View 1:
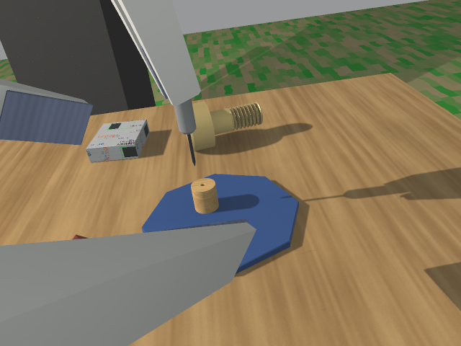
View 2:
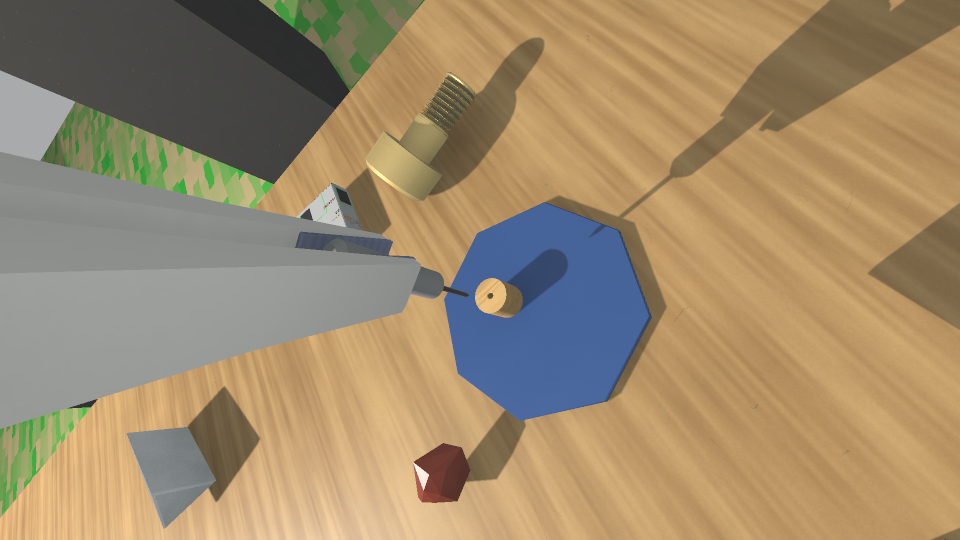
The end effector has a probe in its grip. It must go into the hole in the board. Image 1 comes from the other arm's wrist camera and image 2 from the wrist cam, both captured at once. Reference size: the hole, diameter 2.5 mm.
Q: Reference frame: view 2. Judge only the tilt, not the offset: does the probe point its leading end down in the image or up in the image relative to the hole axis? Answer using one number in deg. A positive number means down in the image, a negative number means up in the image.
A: 0
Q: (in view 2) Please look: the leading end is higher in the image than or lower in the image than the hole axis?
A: Lower
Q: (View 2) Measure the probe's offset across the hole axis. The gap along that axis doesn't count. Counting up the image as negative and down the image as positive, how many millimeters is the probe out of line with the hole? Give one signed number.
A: +2.7 mm
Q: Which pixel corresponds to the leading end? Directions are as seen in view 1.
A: (194, 166)
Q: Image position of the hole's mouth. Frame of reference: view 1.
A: (203, 184)
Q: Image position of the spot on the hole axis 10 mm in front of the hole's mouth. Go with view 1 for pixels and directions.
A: (200, 170)
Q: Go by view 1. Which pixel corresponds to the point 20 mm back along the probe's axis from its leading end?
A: (189, 136)
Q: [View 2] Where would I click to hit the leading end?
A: (469, 295)
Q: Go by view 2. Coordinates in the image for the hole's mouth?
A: (490, 295)
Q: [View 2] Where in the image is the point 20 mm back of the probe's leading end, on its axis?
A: (440, 287)
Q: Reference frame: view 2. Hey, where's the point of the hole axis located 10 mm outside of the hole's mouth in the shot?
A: (478, 291)
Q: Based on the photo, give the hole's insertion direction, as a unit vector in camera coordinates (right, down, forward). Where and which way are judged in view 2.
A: [0.50, 0.21, 0.84]
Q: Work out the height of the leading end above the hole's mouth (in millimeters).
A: 14.4
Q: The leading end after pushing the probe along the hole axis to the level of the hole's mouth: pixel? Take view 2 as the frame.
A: (486, 301)
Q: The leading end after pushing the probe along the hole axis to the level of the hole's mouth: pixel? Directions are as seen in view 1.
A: (198, 186)
